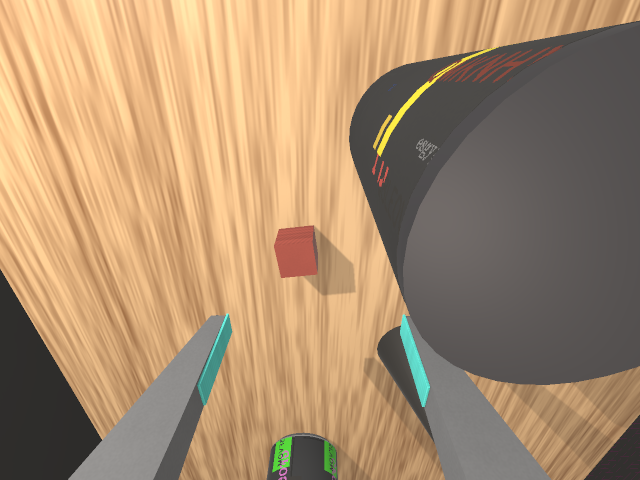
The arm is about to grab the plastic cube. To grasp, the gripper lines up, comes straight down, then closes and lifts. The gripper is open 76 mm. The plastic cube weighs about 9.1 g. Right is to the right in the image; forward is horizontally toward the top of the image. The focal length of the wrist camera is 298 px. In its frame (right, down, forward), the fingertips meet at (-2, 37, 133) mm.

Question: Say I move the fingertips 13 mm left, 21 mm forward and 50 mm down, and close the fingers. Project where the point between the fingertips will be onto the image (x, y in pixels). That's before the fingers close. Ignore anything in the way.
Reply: (293, 231)

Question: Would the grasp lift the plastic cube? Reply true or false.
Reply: false

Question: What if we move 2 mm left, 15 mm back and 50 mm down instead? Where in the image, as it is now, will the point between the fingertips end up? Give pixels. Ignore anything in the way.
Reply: (313, 283)

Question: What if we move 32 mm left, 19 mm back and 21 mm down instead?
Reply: (257, 320)

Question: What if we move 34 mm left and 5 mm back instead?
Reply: (241, 331)

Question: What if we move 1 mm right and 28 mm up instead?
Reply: (317, 377)
